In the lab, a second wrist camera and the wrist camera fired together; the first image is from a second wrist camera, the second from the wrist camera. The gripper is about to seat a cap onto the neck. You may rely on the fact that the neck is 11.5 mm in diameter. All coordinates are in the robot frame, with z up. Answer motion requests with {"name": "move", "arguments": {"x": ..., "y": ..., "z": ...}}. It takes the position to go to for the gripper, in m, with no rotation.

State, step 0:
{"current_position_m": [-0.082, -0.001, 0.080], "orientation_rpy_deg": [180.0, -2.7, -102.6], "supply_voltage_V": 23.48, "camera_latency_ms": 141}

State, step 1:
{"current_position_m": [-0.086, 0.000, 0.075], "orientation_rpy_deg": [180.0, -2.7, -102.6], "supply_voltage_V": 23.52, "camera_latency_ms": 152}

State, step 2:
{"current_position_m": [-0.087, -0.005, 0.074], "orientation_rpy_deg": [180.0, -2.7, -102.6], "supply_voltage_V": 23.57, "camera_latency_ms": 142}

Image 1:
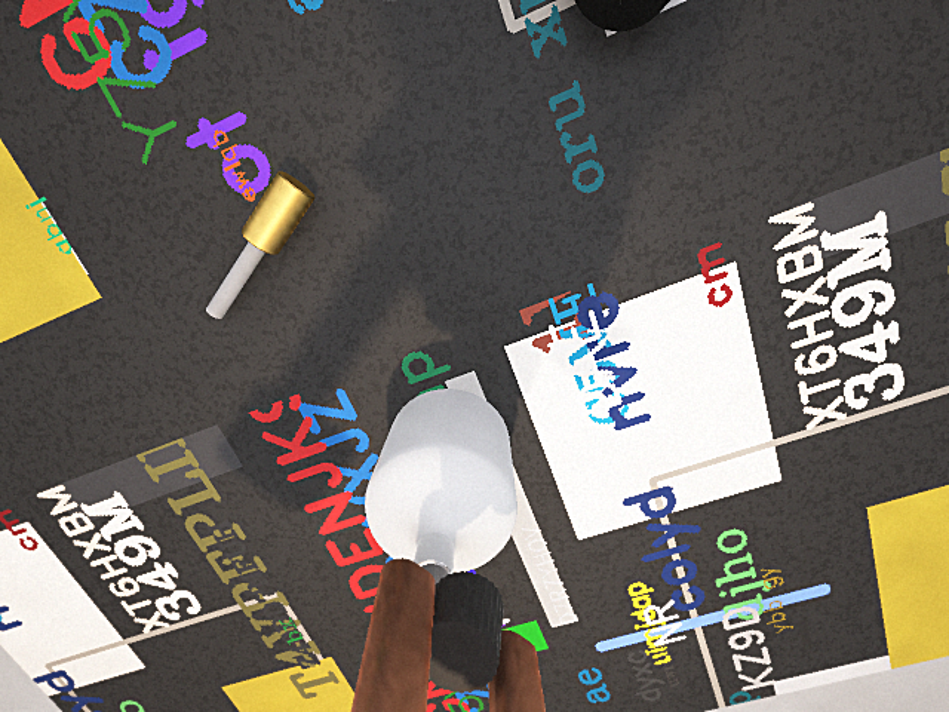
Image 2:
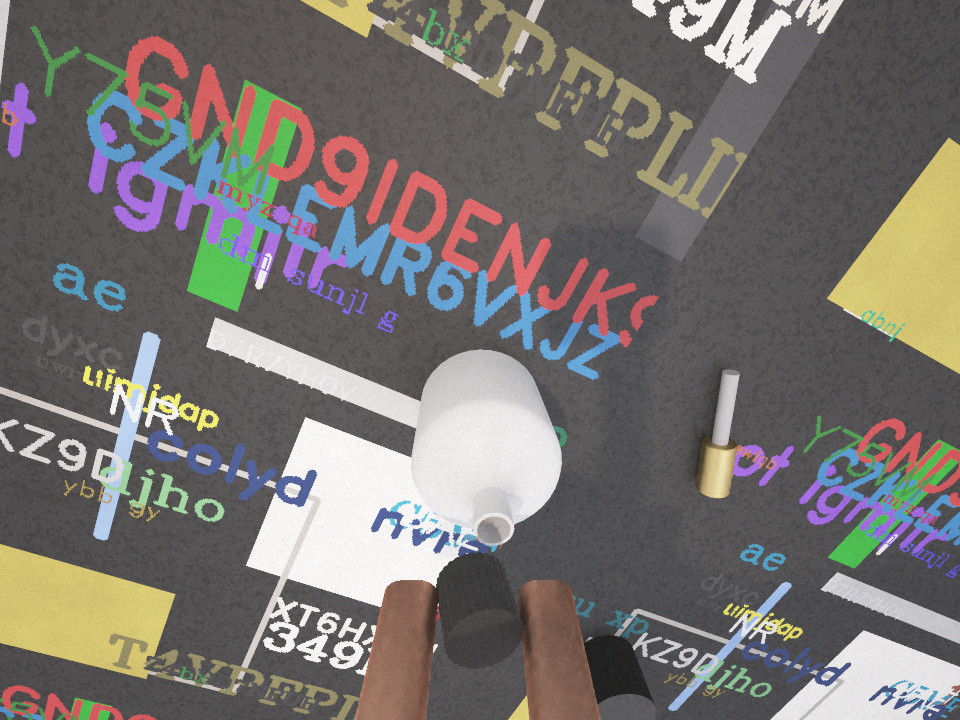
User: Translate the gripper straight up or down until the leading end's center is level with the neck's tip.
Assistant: {"name": "move", "arguments": {"x": -0.087, "y": -0.005, "z": 0.064}}
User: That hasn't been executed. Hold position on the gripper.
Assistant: {"name": "move", "arguments": {"x": -0.087, "y": -0.005, "z": 0.074}}
